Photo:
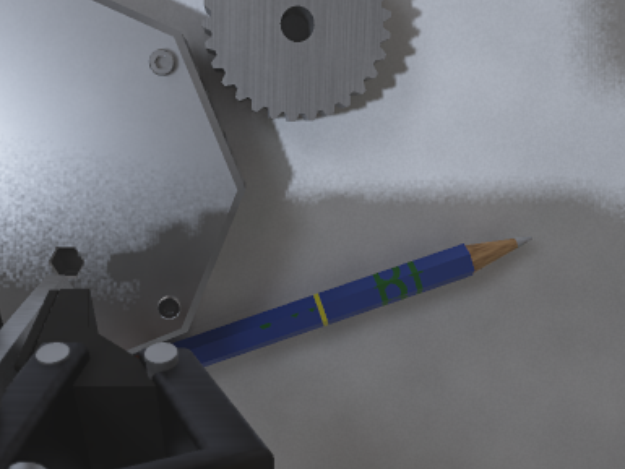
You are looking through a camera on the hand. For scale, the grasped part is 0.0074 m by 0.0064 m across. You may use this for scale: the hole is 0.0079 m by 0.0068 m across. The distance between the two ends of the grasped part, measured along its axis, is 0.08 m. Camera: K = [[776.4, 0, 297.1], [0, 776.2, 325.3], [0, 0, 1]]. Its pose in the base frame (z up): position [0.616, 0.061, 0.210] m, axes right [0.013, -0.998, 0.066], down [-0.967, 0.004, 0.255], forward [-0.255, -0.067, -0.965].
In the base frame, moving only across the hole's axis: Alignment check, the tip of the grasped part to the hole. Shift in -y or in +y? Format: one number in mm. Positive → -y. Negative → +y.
-1.7

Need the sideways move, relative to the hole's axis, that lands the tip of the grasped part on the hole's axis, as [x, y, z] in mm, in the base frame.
[2.5, 1.7, 0.0]

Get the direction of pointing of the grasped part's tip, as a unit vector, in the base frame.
[0.00, 0.09, -1.00]

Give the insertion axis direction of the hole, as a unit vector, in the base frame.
[0.00, 0.00, -1.00]

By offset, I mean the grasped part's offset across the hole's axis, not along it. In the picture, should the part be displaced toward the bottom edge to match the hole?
No

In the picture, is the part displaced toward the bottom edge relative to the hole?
Yes

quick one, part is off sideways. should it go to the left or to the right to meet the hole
to the left

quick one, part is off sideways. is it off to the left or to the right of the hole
to the right

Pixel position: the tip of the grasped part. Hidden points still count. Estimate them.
(56, 288)

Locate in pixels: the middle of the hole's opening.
(66, 262)

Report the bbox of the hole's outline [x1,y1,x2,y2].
[51, 248, 82, 276]

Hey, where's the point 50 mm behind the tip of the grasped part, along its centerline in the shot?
(10, 353)

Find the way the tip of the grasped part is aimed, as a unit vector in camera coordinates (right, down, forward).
[-0.15, -0.25, 0.96]

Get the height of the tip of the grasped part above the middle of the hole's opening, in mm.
18.3 mm

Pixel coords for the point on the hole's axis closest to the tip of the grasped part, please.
(48, 277)

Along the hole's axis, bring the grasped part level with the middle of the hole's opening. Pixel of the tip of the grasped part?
(74, 273)
